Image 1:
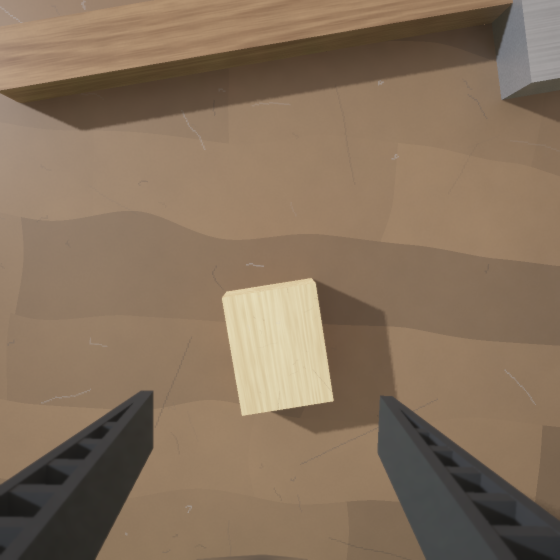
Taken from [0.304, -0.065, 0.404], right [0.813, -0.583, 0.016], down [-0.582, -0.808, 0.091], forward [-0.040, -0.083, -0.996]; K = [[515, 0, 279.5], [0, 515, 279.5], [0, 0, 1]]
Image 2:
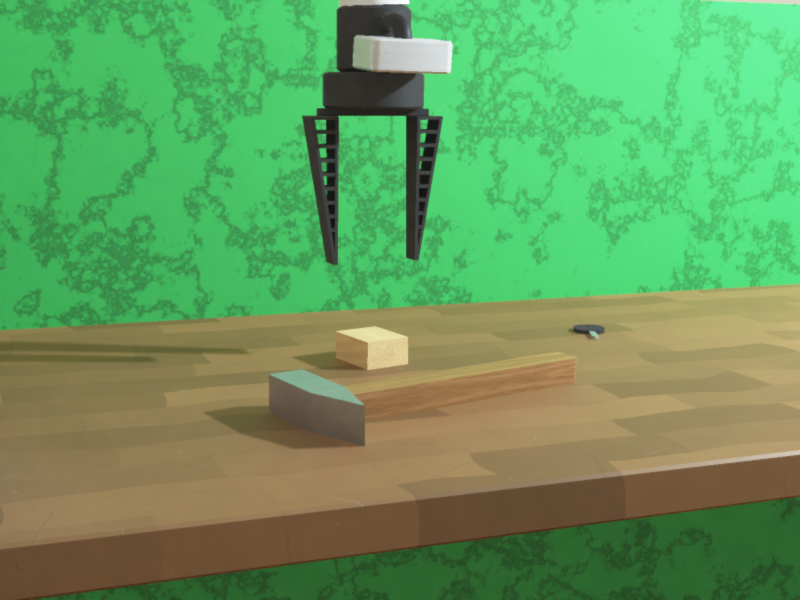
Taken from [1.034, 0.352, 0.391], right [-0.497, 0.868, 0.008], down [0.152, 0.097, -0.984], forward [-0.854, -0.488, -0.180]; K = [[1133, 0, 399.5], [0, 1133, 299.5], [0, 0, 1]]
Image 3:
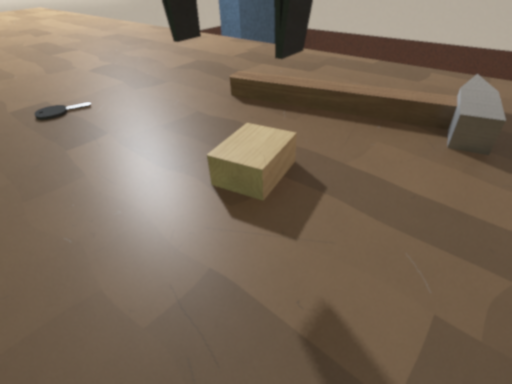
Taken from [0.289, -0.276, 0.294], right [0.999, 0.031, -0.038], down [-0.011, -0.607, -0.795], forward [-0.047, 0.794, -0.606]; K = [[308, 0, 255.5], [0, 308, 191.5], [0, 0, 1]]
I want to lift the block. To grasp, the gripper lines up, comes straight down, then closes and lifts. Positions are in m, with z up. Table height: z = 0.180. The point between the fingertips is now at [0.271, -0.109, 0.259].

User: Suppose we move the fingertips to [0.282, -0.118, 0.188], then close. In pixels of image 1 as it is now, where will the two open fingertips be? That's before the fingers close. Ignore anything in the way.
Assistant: [224, 361] and [376, 365]

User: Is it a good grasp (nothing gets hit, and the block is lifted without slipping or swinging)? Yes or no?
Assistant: Yes
